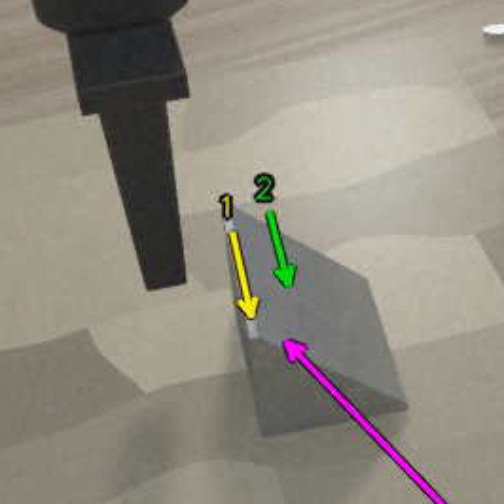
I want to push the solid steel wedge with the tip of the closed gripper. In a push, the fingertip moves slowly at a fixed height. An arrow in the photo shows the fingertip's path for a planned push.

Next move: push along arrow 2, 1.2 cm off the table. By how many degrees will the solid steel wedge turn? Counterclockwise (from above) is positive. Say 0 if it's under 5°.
0
